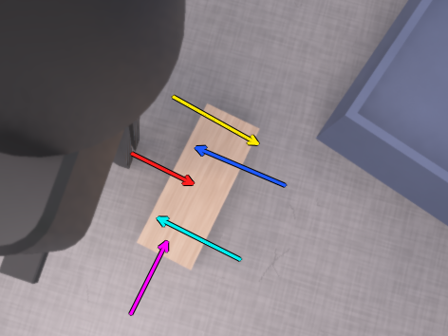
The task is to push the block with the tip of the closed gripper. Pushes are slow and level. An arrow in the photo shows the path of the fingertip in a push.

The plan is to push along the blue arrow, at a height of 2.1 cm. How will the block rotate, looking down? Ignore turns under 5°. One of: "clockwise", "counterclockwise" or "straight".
counterclockwise
